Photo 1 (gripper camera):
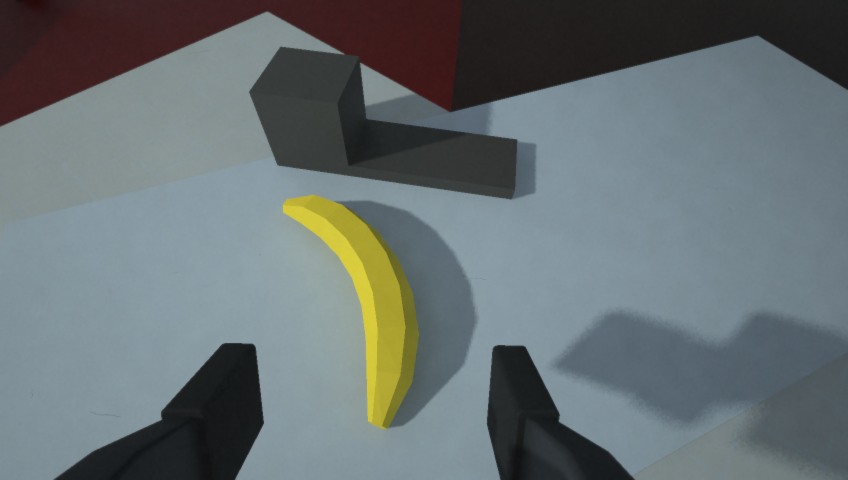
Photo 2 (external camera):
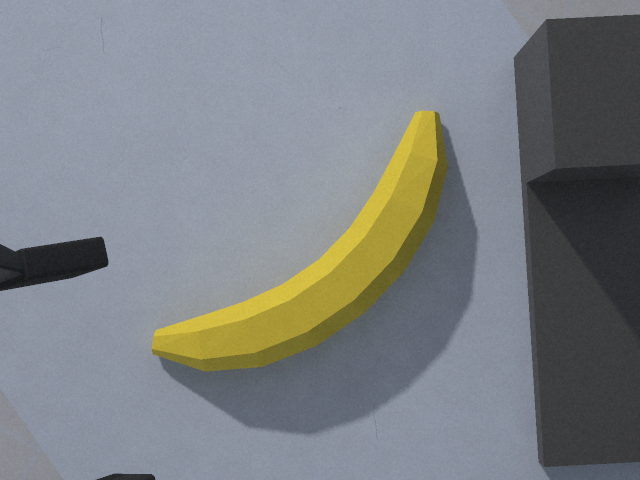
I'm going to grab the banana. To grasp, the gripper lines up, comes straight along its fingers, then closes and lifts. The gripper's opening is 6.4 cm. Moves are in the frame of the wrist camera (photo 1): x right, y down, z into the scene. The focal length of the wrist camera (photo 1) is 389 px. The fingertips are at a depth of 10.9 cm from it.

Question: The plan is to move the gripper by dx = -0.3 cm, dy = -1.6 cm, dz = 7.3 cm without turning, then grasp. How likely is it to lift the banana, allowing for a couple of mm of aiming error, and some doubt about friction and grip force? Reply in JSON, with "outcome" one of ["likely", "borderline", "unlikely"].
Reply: {"outcome": "borderline"}

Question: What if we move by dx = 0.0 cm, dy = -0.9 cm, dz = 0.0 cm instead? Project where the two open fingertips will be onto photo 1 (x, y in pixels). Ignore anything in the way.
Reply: (260, 353) and (489, 354)

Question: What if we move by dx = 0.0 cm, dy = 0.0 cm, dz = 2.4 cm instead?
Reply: (290, 358) and (477, 359)

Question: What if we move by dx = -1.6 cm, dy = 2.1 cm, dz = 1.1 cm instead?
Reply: (224, 440) and (433, 440)

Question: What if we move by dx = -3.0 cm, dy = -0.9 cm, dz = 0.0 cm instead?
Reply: (151, 354) and (382, 355)

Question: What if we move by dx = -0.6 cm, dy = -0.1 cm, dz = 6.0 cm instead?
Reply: (304, 331) and (451, 333)

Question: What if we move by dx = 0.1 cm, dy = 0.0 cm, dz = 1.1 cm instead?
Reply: (277, 372) and (484, 373)

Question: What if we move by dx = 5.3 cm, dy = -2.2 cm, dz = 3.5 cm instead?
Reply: (444, 289) and (615, 291)
